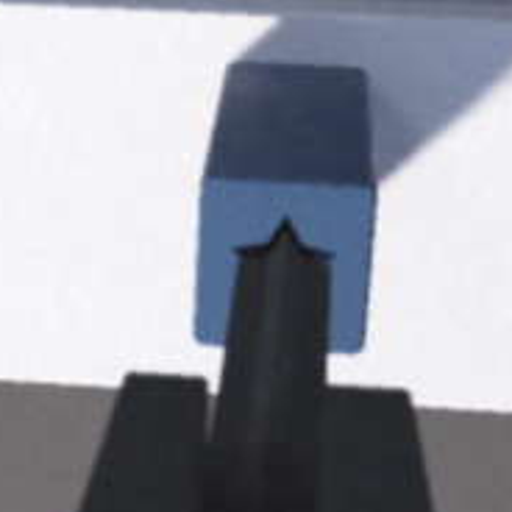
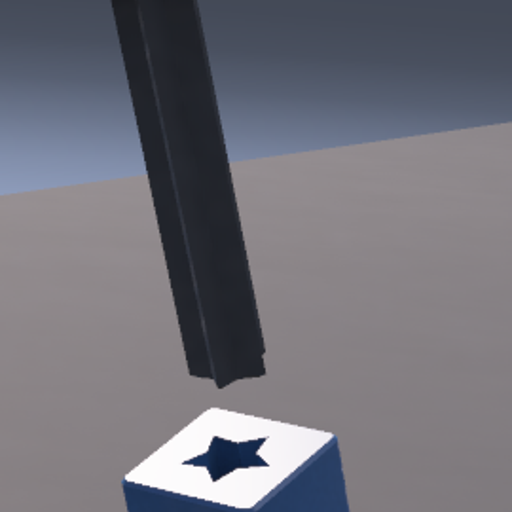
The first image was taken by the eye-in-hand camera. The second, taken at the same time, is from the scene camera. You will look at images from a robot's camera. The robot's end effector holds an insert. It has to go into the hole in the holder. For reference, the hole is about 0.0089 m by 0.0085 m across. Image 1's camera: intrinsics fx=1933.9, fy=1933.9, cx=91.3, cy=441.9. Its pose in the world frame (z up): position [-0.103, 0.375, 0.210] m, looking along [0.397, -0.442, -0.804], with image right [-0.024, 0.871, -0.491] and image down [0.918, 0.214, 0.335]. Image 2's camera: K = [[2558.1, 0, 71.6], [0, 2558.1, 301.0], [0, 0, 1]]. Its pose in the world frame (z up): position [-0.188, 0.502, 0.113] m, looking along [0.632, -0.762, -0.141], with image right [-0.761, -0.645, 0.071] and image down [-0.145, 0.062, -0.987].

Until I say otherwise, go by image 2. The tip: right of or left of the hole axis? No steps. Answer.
Right
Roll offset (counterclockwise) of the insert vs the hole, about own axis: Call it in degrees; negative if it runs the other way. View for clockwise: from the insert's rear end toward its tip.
0
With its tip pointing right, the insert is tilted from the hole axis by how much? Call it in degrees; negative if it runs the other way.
1
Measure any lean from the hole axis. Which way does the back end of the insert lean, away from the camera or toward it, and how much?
Away from the camera, 2 degrees.
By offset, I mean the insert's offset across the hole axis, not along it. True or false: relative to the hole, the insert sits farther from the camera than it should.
False
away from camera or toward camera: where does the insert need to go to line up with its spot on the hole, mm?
away from camera, 1.6 mm
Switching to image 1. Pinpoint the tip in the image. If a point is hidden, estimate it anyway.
[283, 275]
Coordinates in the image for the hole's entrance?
[283, 267]
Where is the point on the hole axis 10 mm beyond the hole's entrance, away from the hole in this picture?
[280, 306]
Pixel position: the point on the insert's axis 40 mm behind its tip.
[261, 502]
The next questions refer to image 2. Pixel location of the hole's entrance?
[228, 456]
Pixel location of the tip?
[232, 372]
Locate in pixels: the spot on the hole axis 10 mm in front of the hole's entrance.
[211, 361]
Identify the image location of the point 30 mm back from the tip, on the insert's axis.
[169, 62]
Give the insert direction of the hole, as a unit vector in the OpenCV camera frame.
[0.19, 0.88, 0.43]
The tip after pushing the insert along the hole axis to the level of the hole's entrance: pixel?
[248, 461]
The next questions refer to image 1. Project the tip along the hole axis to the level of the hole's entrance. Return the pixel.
[286, 240]
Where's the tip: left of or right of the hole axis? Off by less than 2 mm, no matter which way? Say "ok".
ok
